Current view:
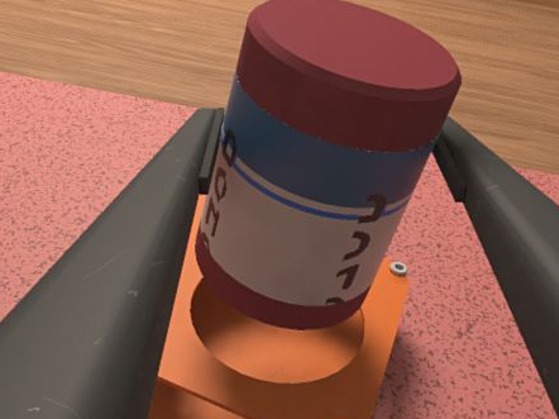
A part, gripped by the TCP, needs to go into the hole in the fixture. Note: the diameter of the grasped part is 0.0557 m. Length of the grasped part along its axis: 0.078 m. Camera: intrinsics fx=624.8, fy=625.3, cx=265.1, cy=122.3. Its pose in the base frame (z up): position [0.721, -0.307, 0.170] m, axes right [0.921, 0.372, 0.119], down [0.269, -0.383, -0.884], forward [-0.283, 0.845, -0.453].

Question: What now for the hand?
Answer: Tilt the part's top 7 deg left and 3 deg away from the camera, pivoting on its bottom. Move the part 1.5 mm right and 0.9 mm away from the camera. Then slide it straight in.
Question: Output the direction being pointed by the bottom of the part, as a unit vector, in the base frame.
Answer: [-0.13, 0.01, -0.99]
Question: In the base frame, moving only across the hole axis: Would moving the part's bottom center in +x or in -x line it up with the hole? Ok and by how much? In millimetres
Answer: 1.2 mm +x
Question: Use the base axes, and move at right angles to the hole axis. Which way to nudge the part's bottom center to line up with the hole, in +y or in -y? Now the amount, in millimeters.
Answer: 1.3 mm +y
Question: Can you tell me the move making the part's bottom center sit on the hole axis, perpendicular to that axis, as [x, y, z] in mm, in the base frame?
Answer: [1.2, 1.3, 0.0]
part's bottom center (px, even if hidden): x=281, y=262
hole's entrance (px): x=278, y=310
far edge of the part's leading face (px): x=290, y=213
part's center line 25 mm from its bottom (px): x=302, y=200
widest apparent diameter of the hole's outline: 177 px
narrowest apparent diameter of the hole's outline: 126 px
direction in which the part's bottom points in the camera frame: [-0.23, 0.84, 0.50]
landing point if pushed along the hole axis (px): x=273, y=311
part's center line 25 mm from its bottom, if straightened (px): x=292, y=196
